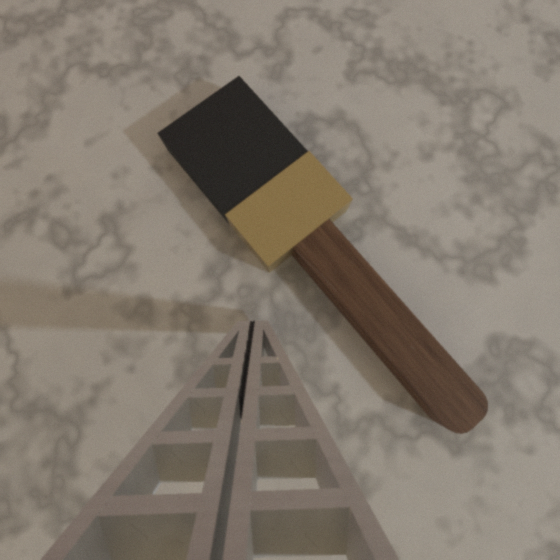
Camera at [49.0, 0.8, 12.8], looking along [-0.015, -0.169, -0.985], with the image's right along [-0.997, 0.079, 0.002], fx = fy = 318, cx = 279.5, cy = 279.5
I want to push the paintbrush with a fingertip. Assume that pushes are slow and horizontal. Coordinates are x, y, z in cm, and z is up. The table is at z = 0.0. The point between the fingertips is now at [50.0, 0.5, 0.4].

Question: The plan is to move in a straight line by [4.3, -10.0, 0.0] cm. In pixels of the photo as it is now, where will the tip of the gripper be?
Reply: [138, 104]

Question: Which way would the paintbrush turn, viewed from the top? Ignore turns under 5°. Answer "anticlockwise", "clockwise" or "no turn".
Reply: no turn

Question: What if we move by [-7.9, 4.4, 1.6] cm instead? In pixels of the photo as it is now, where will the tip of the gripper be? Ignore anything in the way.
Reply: [510, 448]

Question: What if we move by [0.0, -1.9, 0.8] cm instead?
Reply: [248, 276]
